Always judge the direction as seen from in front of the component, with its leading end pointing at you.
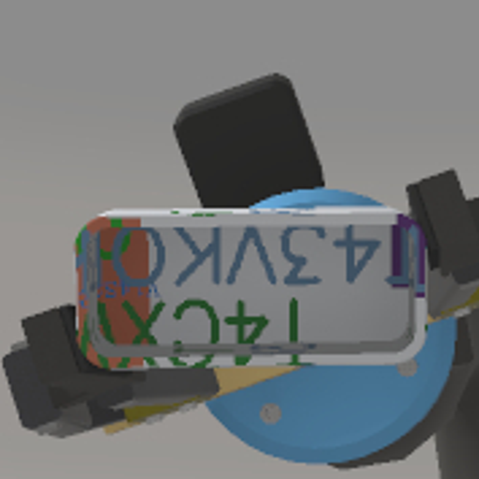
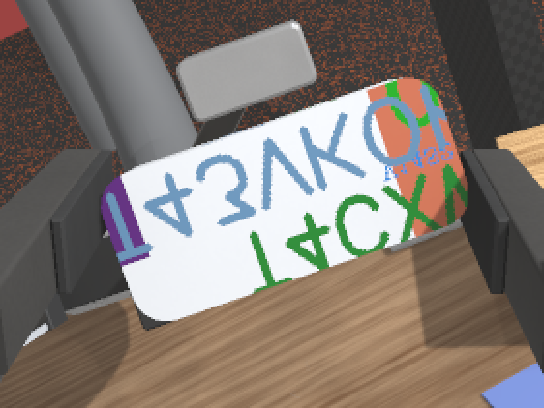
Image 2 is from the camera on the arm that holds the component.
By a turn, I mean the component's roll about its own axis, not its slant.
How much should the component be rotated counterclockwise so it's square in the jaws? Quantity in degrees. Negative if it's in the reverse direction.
18.9

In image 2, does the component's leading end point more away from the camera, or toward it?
away
